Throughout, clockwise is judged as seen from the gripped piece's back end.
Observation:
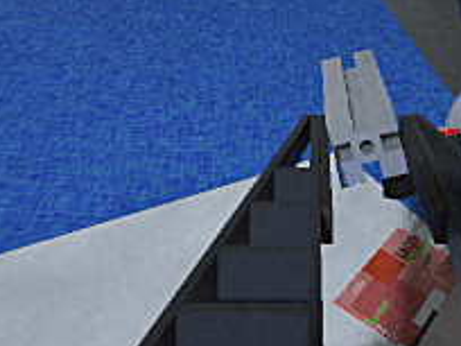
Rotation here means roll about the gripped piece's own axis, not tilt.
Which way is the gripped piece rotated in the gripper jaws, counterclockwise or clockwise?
counterclockwise

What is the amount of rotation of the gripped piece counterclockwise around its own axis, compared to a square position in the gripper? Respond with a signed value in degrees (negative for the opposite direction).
13
